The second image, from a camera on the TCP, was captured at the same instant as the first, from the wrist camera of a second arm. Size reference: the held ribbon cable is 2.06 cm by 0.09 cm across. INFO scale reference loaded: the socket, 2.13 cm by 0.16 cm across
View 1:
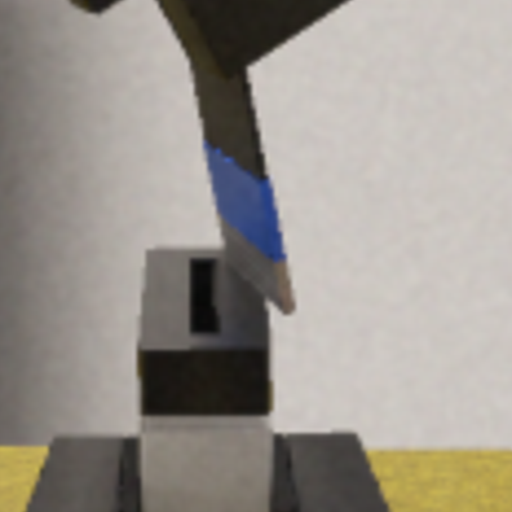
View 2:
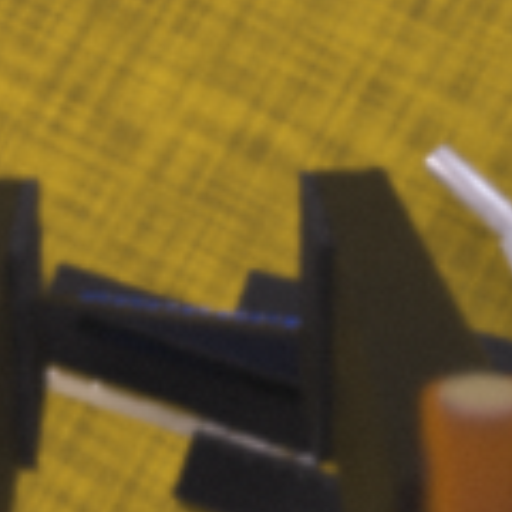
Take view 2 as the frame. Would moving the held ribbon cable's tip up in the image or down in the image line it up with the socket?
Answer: down
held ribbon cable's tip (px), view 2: (206, 314)
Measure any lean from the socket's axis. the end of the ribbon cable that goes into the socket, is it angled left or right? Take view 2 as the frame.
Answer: right
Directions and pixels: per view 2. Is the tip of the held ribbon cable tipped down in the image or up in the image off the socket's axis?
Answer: up
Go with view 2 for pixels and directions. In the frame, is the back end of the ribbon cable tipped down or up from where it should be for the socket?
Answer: down
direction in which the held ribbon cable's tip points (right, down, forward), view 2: [0.10, 0.02, 0.99]
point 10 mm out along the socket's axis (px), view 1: (202, 166)
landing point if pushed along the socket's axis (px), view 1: (259, 293)
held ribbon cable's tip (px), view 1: (259, 284)
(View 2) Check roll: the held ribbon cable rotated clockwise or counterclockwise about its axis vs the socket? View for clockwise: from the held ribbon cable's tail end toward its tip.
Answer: counterclockwise
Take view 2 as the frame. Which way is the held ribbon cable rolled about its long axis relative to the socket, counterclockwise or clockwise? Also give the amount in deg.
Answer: 11.3° counterclockwise
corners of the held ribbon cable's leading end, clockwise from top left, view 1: (225, 259), (236, 257), (296, 312), (284, 315)
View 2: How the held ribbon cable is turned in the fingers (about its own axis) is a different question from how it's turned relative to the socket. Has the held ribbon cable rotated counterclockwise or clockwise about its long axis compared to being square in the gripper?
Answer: clockwise
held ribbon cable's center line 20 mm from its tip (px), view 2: (185, 315)
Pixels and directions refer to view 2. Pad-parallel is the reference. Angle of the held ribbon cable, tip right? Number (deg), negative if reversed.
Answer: 5.8
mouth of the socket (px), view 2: (190, 358)
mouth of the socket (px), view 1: (204, 294)
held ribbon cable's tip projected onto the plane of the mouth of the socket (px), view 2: (206, 315)
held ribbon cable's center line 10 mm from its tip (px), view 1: (234, 158)
